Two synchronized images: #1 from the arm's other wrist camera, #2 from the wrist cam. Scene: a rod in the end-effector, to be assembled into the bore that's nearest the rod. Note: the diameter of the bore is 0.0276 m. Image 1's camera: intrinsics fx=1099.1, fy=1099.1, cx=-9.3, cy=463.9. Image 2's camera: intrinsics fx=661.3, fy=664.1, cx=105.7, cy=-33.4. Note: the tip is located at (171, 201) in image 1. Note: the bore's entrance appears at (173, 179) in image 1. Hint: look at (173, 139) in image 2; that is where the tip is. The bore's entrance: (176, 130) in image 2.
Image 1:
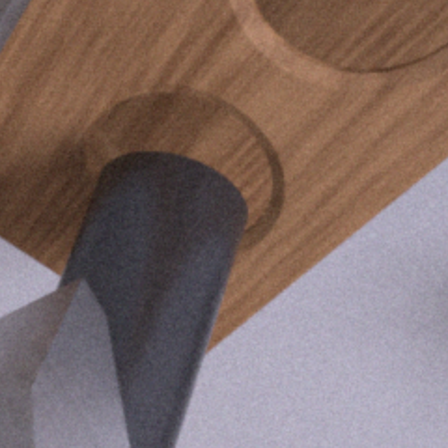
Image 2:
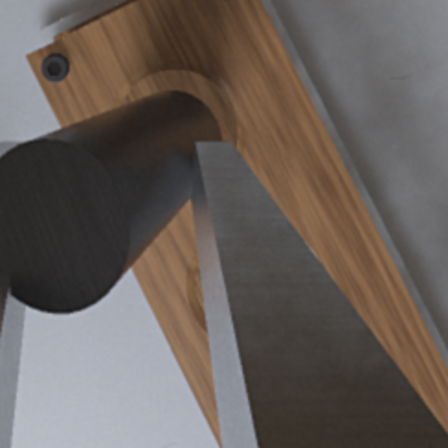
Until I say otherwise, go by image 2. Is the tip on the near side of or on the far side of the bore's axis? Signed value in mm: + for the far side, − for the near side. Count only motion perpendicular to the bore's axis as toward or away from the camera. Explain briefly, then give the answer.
Image 2: tip at (173, 139), bore at (176, 130)
Image 1: tip at (171, 201), bore at (173, 179)
Let g be the gap along the axis, d the offset away from image 2's camera, and s the offset to the right in image 2
s ≈ -0.5 mm
In image 2 it looks 2.1 mm out along the axis: 0.29 g + 0.96 d + 0.01 s = 2.1
In image 1 it looks 2.9 mm out along the axis: 0.67 g - 0.49 d - 0.55 s = 2.9
Solving: g = 4.5 mm, d = 0.8 mm
Final answer: 0.8

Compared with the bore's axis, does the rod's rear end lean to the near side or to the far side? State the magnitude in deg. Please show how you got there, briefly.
Tip at (173, 139)
50 mm back along its center line: (93, 195)
If it were straight, that would be at (158, 244)
The difference has a component of 31.9 px to the near side
At about 6.55 px/mm, that's 31.9 / 6.55 = 4.9 mm
Its rear end leans asin(4.9 / 50) = 6° that way, so its tip points to the far side
Final answer: 6° to the near side

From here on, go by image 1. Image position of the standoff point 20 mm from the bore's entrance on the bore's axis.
(131, 275)

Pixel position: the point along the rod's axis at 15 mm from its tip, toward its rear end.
(140, 291)

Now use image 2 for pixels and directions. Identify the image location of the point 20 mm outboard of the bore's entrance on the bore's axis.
(172, 160)

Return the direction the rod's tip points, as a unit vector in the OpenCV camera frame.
[0.34, 0.08, 0.94]

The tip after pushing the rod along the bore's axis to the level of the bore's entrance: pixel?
(174, 133)

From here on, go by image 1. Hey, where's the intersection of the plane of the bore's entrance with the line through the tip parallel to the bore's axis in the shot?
(180, 181)
